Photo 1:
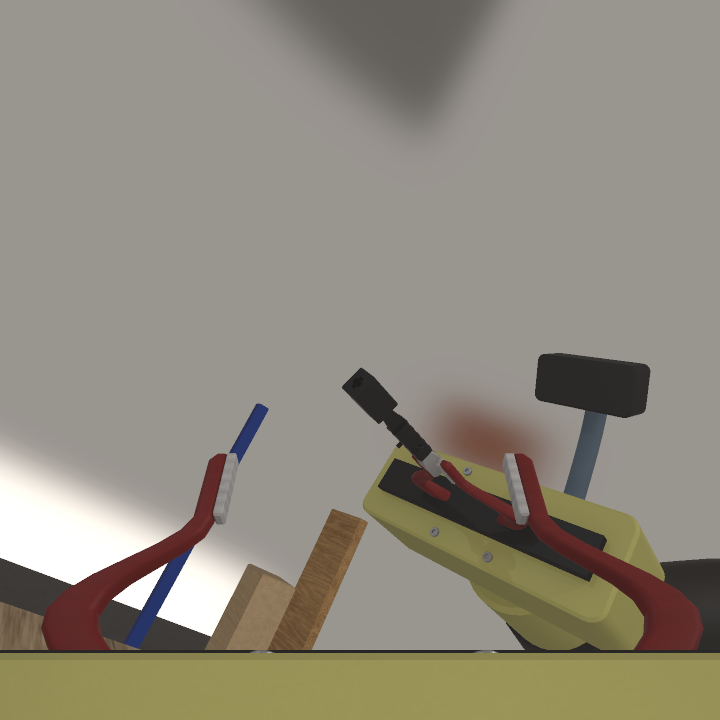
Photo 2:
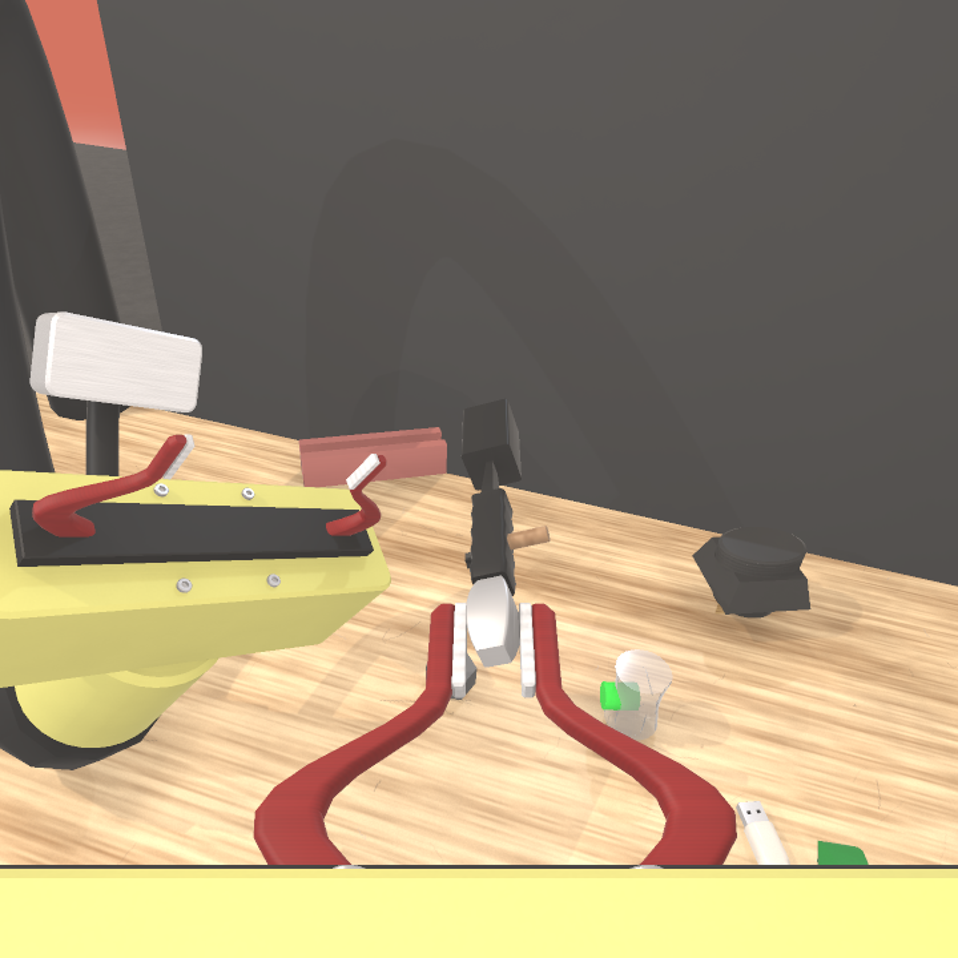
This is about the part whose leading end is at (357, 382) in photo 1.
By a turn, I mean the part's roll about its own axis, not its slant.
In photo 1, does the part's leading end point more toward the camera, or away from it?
Toward

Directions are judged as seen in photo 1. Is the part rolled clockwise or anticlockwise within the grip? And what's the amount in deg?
Clockwise, 17 degrees

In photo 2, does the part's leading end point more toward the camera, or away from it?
Away

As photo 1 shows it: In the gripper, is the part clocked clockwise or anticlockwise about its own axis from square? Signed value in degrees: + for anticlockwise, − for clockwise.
-17
